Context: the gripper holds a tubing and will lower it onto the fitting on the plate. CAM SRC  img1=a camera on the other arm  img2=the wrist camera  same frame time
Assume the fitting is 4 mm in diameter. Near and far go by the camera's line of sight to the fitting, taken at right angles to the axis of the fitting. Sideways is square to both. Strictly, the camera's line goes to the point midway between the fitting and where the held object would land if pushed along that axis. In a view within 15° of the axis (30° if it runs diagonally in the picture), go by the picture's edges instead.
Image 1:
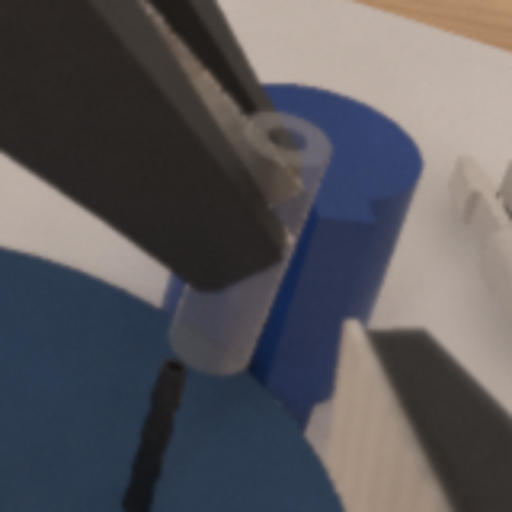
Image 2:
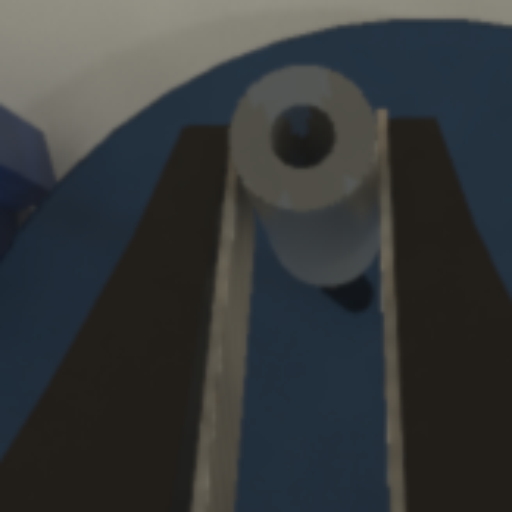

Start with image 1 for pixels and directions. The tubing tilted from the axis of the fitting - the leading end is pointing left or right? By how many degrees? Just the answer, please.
3.4° left
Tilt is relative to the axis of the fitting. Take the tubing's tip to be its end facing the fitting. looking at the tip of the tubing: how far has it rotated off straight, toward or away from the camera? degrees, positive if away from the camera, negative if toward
+3.2°
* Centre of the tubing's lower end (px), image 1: (207, 347)
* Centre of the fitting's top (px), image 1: (175, 366)
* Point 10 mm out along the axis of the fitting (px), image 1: (192, 305)
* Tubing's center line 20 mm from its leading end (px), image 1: (253, 226)
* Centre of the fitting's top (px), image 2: (331, 270)
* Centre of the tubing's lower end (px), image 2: (326, 228)
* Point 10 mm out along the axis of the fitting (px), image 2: (320, 258)
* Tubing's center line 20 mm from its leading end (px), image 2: (313, 179)
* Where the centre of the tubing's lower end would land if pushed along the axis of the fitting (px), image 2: (331, 234)
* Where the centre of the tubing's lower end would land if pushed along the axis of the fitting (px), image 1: (199, 374)
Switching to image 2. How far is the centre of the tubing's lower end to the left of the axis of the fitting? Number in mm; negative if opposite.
0.0
